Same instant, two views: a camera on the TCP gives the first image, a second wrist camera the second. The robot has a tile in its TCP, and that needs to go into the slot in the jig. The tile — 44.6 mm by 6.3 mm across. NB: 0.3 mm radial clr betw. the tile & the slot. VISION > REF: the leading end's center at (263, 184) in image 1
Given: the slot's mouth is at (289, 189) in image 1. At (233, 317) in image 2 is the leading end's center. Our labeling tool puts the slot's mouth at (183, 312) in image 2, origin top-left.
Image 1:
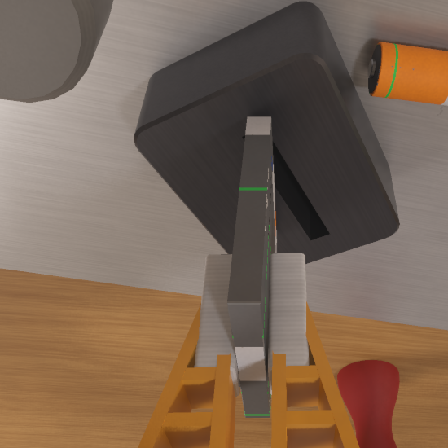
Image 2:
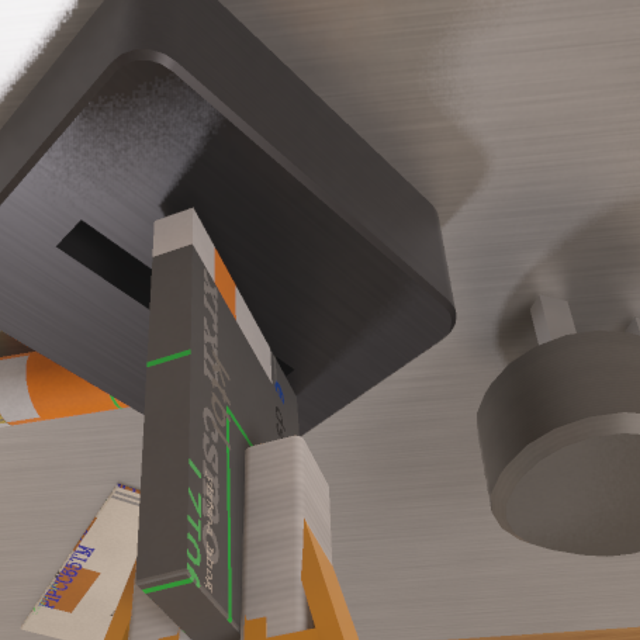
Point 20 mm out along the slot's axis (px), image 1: (290, 239)
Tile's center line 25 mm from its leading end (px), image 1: (259, 245)
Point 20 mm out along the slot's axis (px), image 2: (176, 400)
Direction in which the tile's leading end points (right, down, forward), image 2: [-0.05, -0.82, 0.57]
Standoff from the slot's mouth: 1 mm
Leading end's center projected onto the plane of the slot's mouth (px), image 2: (233, 313)
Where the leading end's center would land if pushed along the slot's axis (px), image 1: (263, 182)
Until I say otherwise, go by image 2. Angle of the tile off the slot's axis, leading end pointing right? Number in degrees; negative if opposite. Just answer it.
-1.9
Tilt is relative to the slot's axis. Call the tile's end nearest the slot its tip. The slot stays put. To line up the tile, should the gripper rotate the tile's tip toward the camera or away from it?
Rotate the tip 1.8° away from the camera.
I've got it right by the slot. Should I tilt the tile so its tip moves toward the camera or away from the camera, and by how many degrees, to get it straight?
Tip away from the camera, 1.8°
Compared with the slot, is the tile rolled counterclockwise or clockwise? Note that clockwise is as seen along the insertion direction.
Clockwise
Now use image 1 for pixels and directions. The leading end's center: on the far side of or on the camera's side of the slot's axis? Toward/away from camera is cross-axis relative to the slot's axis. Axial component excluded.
Camera's side
